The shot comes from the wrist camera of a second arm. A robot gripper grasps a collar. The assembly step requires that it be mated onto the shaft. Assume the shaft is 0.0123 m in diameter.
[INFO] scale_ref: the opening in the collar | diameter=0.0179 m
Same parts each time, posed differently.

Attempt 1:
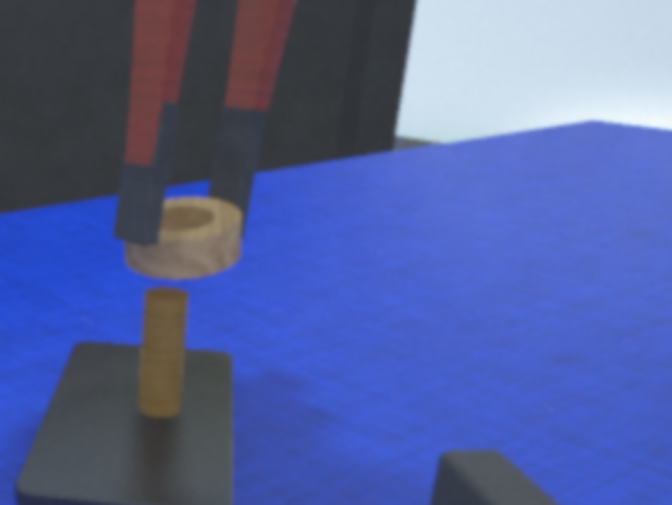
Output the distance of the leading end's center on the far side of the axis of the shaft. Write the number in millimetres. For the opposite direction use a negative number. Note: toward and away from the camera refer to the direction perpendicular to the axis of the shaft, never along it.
+4
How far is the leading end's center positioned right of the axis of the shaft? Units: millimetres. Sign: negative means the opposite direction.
+4
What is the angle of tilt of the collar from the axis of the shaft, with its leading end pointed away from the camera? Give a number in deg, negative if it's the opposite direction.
+8
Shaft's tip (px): (166, 293)
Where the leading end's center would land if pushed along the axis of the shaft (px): (179, 289)
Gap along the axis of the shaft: 10 mm

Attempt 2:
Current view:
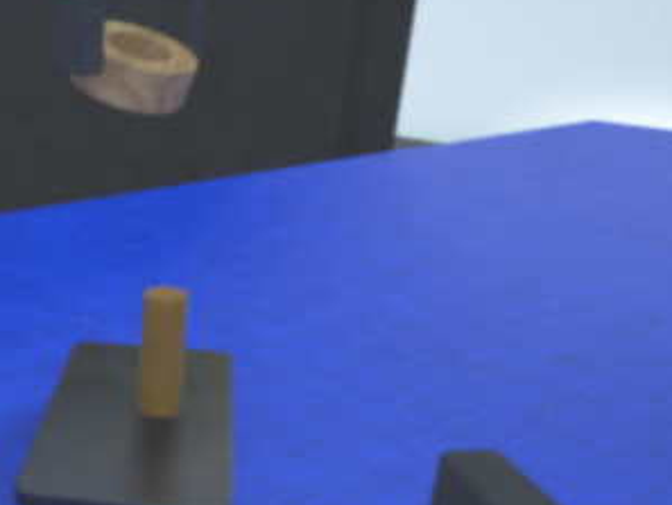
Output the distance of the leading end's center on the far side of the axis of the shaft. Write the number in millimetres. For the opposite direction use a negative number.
+10
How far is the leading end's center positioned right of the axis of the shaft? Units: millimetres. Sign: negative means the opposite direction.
-14
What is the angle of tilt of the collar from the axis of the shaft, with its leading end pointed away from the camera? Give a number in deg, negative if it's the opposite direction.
+14
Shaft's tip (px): (166, 293)
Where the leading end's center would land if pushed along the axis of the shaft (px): (117, 280)
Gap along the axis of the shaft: 54 mm
